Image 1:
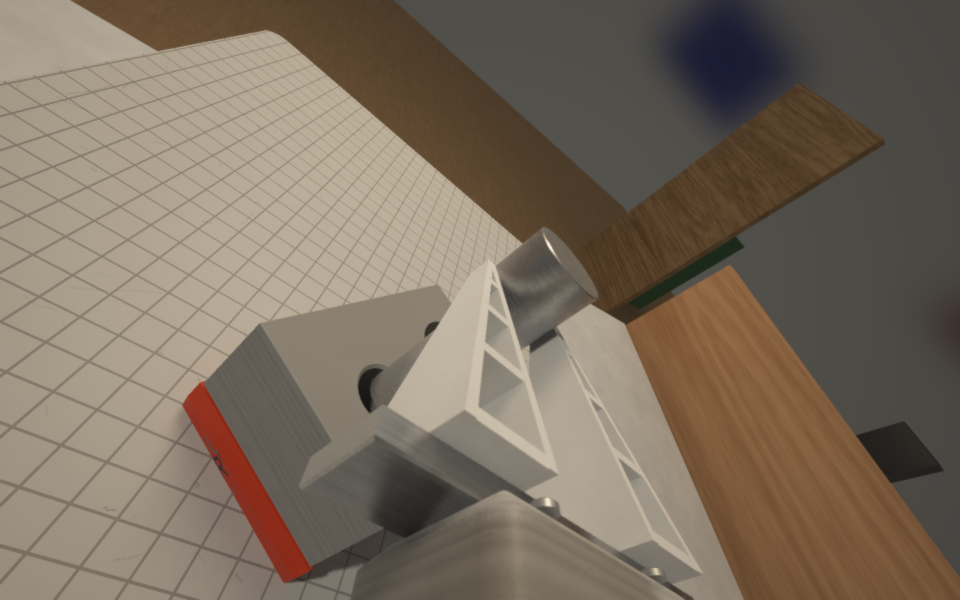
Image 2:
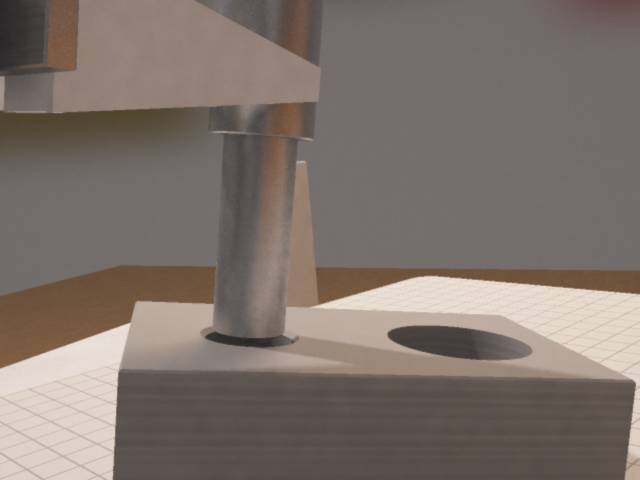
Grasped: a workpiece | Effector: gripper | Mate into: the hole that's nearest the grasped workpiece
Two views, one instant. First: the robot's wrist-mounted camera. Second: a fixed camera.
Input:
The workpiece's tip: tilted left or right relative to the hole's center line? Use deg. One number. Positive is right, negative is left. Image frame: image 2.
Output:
0

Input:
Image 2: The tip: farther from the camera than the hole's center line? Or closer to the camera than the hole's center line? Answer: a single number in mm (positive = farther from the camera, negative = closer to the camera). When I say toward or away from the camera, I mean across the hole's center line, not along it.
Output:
-2.3

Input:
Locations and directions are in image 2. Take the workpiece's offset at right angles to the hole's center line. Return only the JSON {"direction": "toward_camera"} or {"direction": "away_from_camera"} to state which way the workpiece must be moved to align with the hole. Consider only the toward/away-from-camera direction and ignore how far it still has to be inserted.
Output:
{"direction": "away_from_camera"}

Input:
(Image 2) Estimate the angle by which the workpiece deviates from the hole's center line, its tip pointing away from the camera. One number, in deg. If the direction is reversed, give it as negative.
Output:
0
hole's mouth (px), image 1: [385, 393]
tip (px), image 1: [387, 397]
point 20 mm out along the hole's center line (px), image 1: [414, 371]
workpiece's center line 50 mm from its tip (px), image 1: [465, 339]
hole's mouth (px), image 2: [249, 334]
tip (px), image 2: [248, 336]
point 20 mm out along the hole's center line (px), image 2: [254, 270]
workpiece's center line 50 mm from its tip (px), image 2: [258, 171]
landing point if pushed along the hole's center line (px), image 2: [248, 336]
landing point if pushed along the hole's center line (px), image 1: [387, 397]
